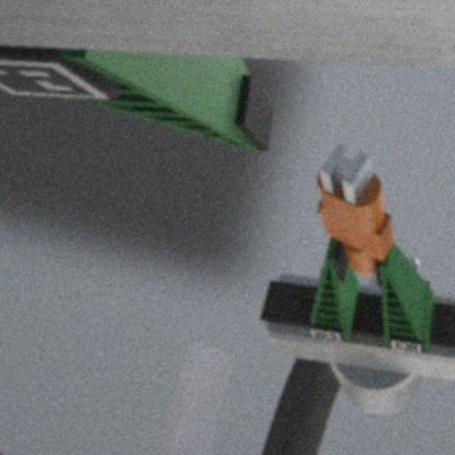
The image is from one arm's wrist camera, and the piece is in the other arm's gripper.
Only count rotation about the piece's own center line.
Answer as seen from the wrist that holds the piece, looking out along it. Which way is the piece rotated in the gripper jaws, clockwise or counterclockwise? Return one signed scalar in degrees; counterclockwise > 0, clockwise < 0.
19
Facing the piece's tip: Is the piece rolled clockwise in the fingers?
Yes
